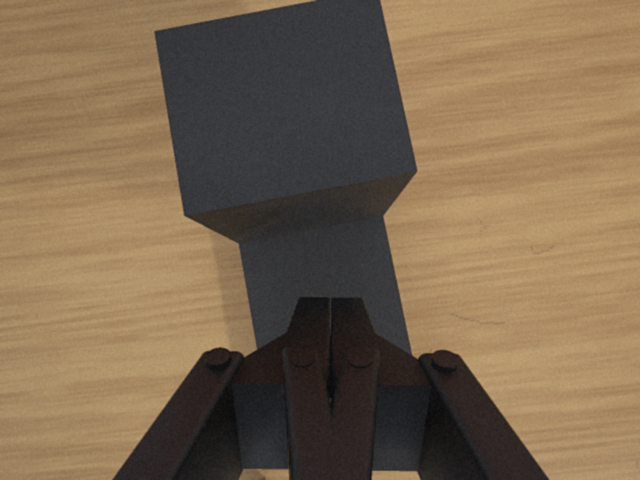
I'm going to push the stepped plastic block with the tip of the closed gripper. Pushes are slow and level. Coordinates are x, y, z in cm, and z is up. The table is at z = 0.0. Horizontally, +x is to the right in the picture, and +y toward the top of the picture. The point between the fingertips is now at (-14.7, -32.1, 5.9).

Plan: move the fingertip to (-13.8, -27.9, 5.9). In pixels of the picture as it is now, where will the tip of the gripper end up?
(368, 160)

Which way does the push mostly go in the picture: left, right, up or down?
up

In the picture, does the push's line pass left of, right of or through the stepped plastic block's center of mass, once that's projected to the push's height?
Right of it

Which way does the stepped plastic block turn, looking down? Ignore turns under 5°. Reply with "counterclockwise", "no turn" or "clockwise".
counterclockwise
